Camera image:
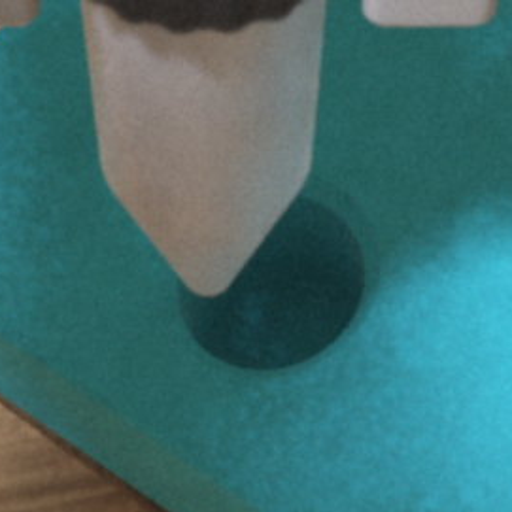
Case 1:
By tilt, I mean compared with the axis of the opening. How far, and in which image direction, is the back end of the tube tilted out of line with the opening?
12° to the right
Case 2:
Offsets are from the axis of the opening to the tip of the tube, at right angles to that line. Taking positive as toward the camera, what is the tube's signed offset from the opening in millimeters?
+5 mm
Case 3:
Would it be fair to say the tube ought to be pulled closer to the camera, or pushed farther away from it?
pushed
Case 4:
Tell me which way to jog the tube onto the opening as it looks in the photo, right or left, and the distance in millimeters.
Right, 7 millimeters
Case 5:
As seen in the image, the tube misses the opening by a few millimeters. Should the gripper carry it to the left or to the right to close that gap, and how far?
To the right, 7 mm
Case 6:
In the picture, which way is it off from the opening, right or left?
left
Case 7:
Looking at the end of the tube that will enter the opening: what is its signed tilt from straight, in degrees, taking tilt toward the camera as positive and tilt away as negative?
6°
